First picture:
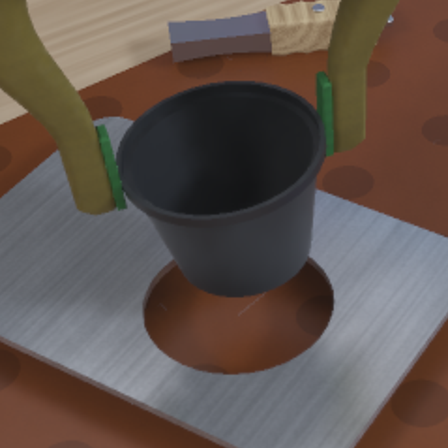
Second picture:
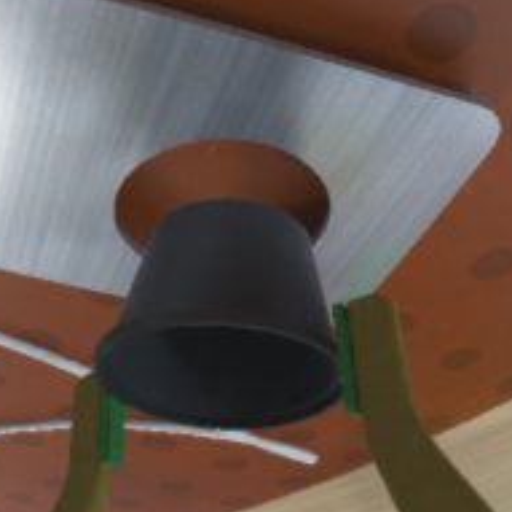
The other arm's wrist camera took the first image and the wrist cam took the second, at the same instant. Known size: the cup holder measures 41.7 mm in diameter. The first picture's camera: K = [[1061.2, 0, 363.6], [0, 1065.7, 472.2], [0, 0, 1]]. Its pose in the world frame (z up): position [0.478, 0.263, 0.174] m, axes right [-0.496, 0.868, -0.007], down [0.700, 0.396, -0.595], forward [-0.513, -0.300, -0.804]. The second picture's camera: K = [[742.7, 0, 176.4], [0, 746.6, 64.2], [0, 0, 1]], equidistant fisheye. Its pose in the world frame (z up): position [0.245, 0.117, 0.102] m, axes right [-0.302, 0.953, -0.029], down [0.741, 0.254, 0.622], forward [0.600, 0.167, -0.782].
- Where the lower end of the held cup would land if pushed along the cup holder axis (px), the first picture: [249, 287]
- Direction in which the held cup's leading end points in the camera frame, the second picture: [0.10, -0.65, 0.75]
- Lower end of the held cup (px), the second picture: [230, 248]
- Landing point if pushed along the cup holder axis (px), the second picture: [229, 200]
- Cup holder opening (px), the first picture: [238, 302]
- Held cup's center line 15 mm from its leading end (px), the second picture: [225, 322]
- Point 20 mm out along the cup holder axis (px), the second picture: [223, 305]
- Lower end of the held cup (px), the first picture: [244, 248]
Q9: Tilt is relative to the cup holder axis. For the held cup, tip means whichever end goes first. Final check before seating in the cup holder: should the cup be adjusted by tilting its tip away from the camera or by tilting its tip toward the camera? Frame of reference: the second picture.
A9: It should be adjusted by tilting its tip 2° away from the camera.
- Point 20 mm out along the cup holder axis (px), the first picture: [228, 230]
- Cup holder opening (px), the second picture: [222, 217]
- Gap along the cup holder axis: 11.3 mm
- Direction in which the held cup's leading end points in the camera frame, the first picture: [0.09, 0.57, 0.82]
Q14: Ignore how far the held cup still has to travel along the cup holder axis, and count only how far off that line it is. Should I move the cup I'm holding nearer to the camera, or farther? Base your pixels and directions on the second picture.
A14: I should move it farther.
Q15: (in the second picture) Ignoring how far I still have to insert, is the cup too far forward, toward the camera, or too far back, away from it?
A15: It's too far forward.
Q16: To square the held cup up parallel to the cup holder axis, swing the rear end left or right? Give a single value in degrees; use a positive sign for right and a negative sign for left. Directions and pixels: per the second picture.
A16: 4
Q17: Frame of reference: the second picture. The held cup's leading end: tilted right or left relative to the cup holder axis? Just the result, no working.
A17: Right
